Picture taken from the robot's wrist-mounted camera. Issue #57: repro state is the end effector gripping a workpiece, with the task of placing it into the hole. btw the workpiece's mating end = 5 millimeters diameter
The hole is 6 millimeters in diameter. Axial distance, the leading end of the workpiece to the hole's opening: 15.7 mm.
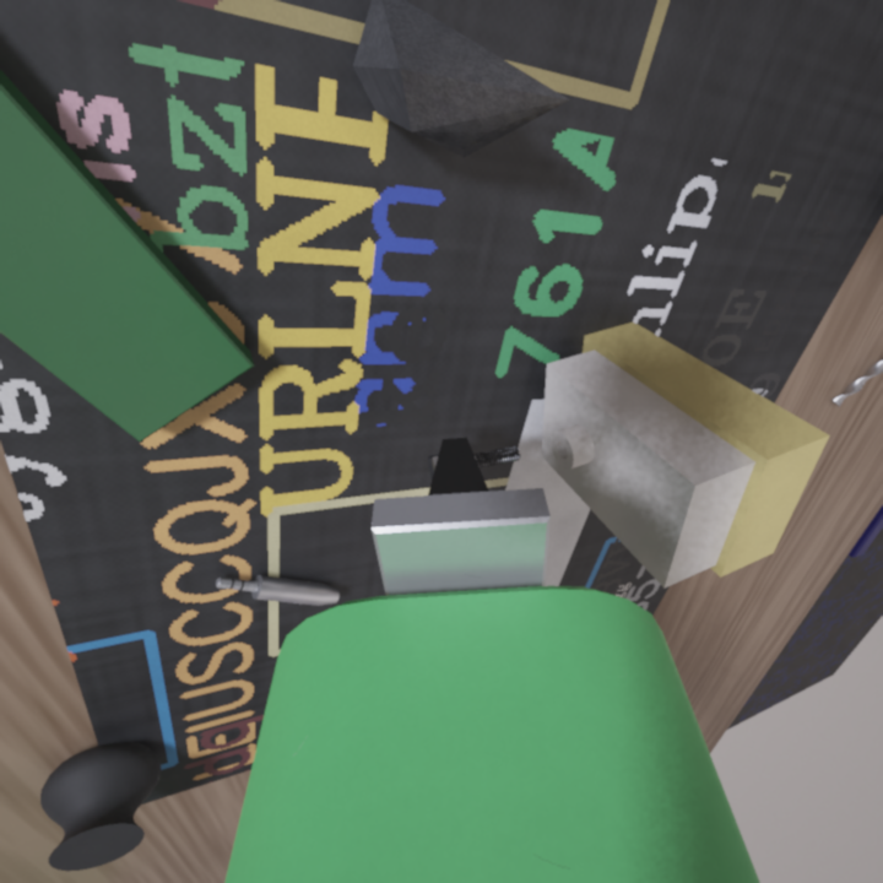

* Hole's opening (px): (562, 450)
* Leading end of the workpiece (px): (517, 453)
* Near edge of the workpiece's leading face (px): (520, 452)
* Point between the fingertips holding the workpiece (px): (456, 460)
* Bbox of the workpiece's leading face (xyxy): [514, 445, 520, 460]
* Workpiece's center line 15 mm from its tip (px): (472, 461)
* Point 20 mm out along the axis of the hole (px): (507, 469)
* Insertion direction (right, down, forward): [0.92, -0.29, 0.27]
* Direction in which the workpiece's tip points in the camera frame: [0.96, -0.17, 0.21]
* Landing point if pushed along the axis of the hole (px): (560, 438)
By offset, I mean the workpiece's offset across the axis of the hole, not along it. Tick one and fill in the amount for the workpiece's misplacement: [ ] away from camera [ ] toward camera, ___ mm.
Toward camera, 2 mm
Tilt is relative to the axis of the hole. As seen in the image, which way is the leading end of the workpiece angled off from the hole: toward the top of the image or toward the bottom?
bottom
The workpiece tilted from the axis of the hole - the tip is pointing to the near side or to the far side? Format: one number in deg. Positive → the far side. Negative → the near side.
-2
